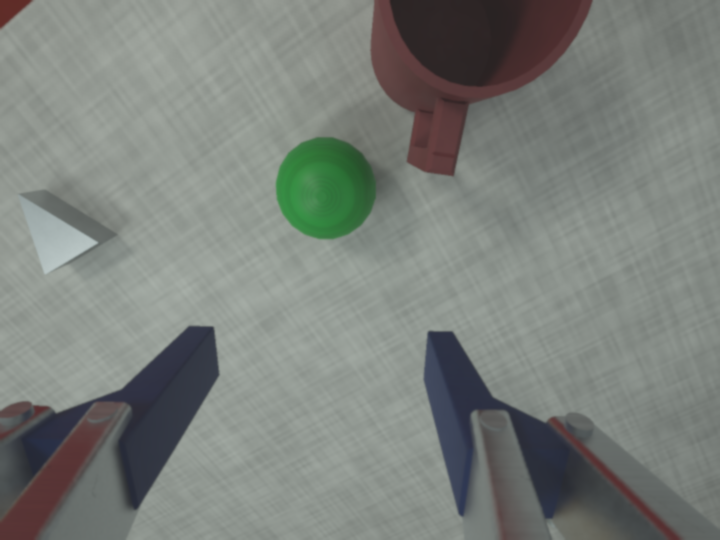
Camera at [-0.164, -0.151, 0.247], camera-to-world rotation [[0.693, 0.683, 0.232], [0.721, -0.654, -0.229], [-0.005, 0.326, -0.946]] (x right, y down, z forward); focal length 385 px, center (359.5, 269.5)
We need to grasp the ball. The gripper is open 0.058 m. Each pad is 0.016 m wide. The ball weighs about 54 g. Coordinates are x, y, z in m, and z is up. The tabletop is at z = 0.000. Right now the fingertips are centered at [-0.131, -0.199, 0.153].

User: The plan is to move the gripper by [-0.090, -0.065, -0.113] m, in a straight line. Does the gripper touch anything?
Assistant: No.
